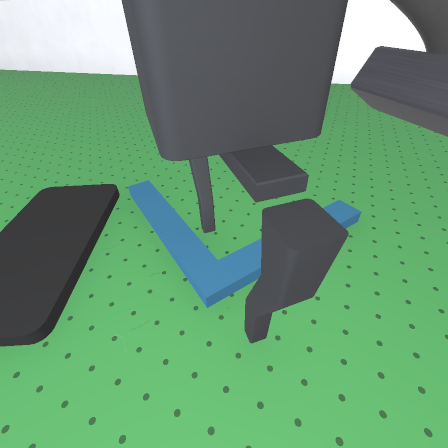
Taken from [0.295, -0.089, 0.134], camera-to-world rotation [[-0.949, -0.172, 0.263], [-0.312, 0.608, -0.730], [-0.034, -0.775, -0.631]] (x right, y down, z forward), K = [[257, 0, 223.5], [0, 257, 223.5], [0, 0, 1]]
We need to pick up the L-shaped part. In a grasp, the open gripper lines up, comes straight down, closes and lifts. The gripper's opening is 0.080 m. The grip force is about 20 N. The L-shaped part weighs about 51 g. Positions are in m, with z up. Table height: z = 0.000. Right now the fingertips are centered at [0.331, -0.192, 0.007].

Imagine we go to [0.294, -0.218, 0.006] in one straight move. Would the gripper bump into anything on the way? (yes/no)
no
